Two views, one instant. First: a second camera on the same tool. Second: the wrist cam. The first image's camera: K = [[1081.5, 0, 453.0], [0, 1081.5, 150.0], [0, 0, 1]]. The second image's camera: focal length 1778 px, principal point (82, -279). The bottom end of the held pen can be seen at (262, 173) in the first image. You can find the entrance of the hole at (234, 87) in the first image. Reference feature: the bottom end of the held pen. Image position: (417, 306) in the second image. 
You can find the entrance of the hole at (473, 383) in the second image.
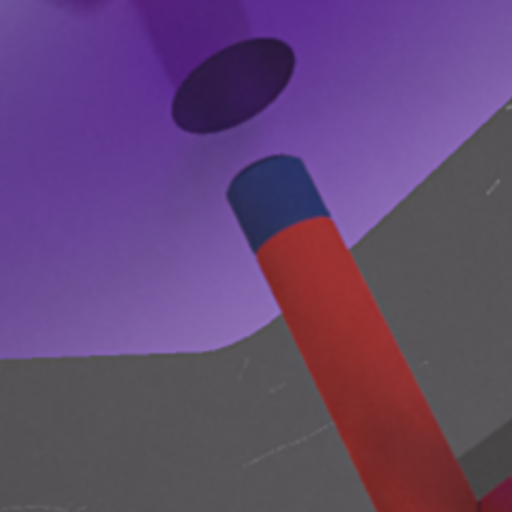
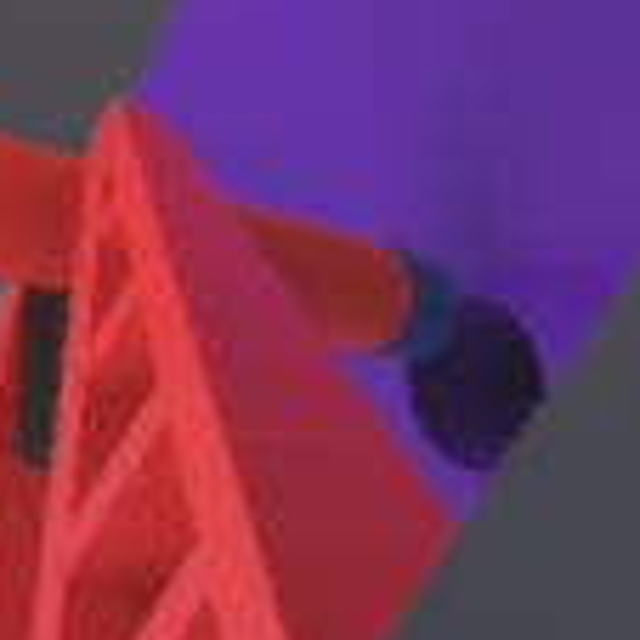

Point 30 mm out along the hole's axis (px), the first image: (358, 272)
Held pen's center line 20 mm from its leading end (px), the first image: (328, 308)
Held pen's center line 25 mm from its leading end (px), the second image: (276, 272)
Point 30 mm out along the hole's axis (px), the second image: (294, 387)
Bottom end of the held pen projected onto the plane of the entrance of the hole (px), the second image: (465, 308)
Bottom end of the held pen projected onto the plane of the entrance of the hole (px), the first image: (229, 124)
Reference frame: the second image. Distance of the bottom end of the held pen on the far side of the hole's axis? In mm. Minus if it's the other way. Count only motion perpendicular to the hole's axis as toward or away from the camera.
0.5
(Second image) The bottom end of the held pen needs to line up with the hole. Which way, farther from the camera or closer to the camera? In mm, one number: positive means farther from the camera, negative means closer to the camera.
-0.5
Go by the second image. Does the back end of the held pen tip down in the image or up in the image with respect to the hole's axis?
Up
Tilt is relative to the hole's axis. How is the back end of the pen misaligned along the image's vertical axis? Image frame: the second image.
Tilted up
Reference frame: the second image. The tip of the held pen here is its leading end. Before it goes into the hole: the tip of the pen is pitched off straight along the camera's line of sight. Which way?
Away from the lens
